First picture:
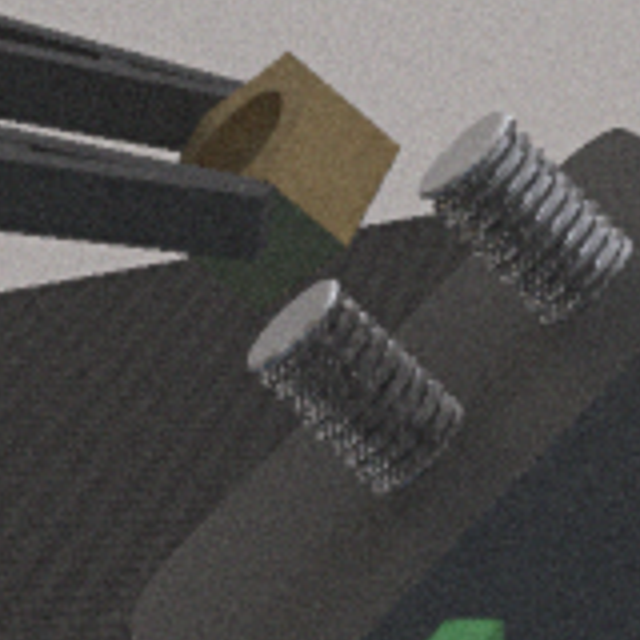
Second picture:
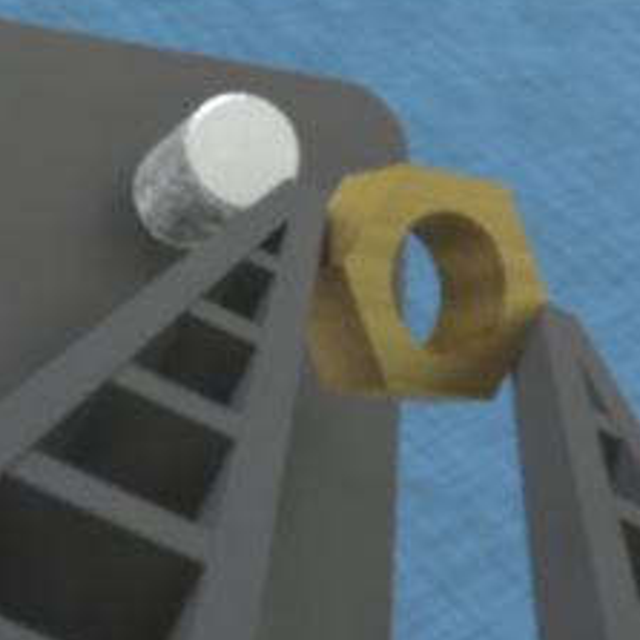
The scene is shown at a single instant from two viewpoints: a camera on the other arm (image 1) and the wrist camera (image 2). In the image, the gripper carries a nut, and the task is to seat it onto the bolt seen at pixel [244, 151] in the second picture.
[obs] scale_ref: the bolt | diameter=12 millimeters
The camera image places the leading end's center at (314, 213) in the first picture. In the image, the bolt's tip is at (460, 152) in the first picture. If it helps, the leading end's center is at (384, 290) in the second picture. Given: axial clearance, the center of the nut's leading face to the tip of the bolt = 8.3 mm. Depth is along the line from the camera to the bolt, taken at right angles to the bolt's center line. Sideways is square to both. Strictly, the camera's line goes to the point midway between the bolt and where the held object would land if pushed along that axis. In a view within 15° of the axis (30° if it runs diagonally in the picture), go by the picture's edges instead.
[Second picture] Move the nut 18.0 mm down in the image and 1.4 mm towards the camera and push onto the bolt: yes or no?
No. That move goes the wrong way. Swing the nut's back end 10.0 degrees up in the image and 5.7 degrees towards the camera, pivoting on its leading end. Move the nut 18.0 mm up in the image and 1.4 mm towards the camera. Then guide it straight on.
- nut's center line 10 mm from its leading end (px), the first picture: (234, 147)
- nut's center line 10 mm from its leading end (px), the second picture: (448, 282)
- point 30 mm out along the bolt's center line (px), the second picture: (368, 58)
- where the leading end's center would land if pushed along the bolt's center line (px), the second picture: (349, 306)
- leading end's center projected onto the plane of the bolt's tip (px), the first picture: (377, 275)
